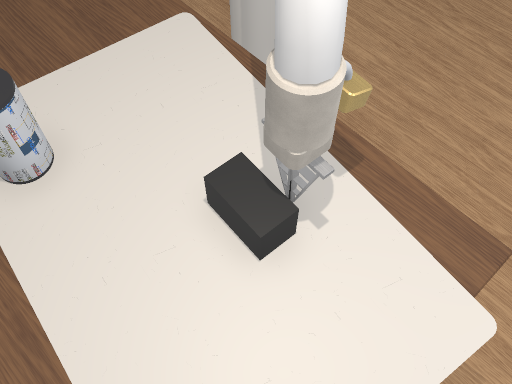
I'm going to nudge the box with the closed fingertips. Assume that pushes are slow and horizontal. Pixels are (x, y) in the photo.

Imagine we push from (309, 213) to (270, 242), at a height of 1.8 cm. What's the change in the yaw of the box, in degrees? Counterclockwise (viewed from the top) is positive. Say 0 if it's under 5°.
-33
